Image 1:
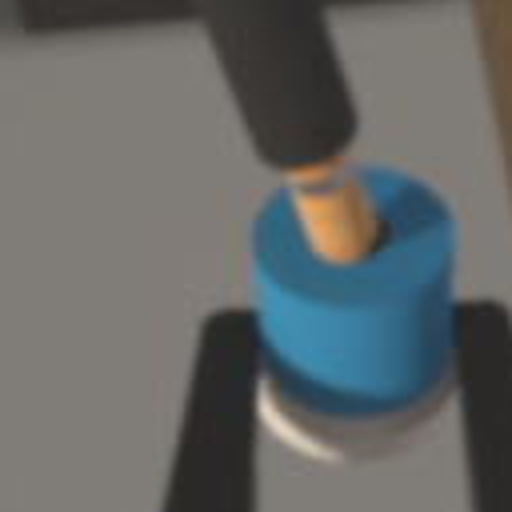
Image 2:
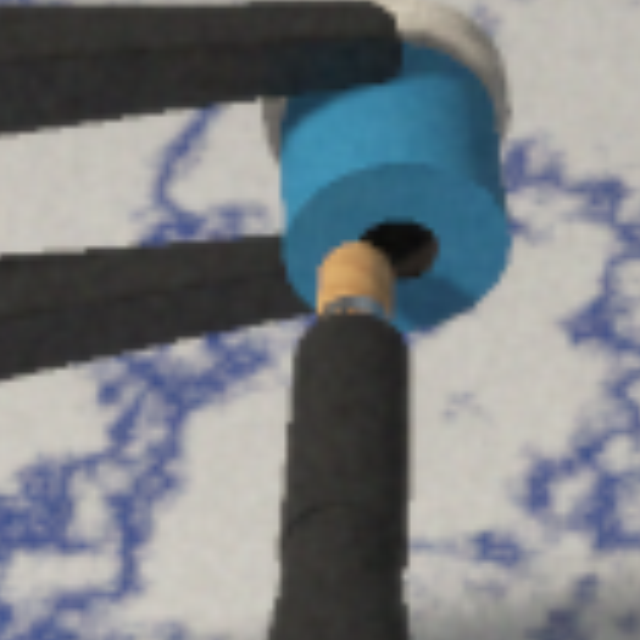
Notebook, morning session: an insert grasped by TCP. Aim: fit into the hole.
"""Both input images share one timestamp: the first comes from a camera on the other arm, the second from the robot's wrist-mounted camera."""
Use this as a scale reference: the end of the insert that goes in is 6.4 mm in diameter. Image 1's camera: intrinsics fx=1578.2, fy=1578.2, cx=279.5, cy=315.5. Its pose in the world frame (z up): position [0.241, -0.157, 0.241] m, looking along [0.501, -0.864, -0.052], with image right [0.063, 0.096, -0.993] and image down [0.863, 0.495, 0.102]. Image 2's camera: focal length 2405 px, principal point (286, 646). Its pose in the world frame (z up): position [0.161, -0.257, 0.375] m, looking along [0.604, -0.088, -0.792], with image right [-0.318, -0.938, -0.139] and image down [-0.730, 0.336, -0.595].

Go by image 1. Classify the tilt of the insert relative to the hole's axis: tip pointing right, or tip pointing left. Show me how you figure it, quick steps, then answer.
Tip at (347, 243)
20 mm back along its center line: (293, 98)
If it were straight, that would be at (340, 82)
The difference has a component of 47.6 px left
At about 11.38 px/mm, that's 47.6 / 11.38 = 4.2 mm
Its rear end leans asin(4.2 / 20) = 12° that way, so its tip points right
Answer: right
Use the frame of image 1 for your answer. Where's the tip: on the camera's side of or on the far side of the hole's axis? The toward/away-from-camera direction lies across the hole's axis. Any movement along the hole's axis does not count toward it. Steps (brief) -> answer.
Image 1: tip at (347, 243), hole at (352, 234)
Image 2: tip at (356, 266), hole at (397, 251)
Let g be the gap along the axis, d the offset away from image 1's camera, and s the offset to the right in image 1
s ≈ -0.5 mm
In image 1 it looks -0.9 mm out along the axis: 0.71 g + 0.7 d = -0.9
In image 2 it looks -3.7 mm across the axis (right is positive): 1.0 d - 0.07 s = -3.7
Solving: g = 2.4 mm, d = -3.7 mm
Answer: camera's side
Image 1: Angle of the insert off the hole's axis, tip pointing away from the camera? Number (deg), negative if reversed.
4
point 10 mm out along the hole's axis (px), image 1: (349, 159)
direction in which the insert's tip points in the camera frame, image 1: [0.27, 0.60, 0.75]
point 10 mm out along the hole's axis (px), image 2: (403, 328)
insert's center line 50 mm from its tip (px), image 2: (340, 614)
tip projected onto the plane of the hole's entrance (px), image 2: (355, 248)
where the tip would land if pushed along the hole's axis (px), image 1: (348, 261)
